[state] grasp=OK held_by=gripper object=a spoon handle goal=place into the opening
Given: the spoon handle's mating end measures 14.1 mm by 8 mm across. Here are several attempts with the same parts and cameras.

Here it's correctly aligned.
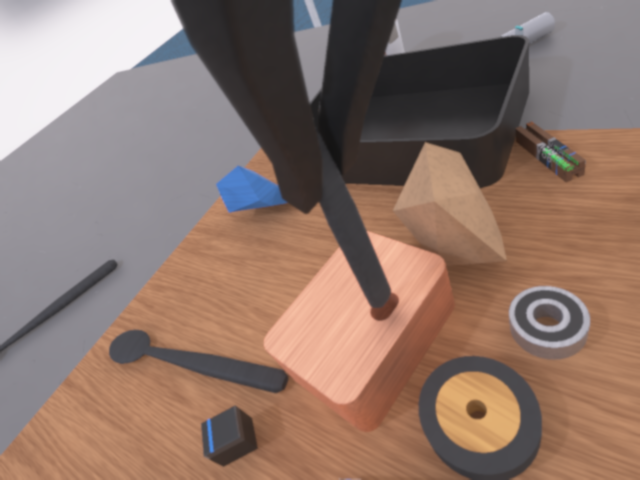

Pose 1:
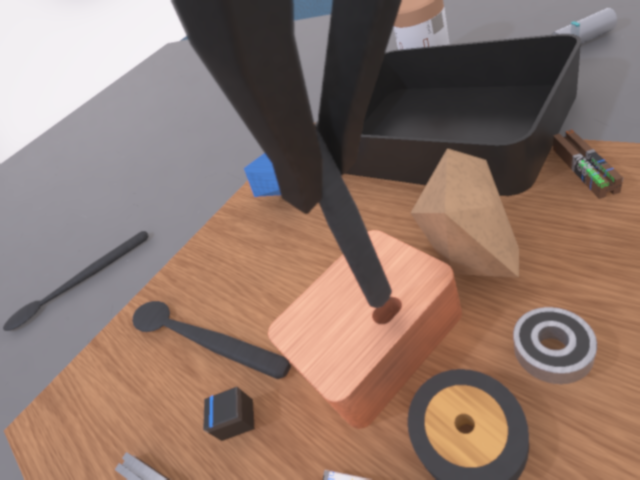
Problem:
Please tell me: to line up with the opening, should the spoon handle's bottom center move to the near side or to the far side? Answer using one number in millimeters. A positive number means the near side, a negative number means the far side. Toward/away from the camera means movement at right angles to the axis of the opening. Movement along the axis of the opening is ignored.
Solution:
0
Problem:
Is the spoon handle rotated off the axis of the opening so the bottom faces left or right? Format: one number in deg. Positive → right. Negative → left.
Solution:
0.0
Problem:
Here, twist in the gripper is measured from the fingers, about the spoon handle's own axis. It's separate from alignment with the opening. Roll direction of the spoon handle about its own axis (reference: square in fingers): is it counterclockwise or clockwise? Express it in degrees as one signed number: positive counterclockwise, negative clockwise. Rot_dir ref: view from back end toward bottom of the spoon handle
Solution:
-7.9
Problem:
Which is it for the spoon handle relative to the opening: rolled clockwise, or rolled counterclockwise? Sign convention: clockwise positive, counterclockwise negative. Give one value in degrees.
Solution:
0.0
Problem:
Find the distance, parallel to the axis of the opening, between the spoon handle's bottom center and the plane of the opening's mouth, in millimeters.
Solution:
8 mm
